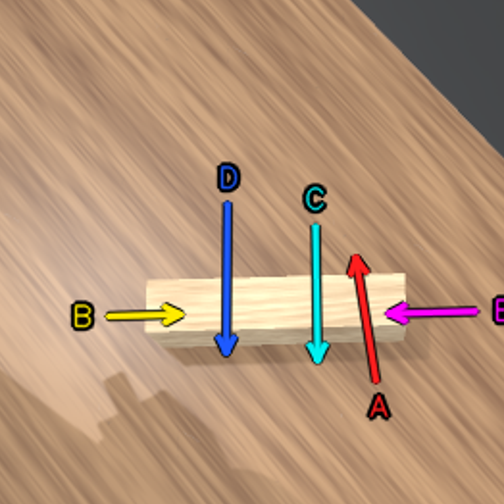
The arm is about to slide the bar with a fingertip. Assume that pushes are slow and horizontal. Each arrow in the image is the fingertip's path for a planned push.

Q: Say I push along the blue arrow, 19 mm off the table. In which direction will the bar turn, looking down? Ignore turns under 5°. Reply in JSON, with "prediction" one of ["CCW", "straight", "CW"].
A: {"prediction": "CCW"}
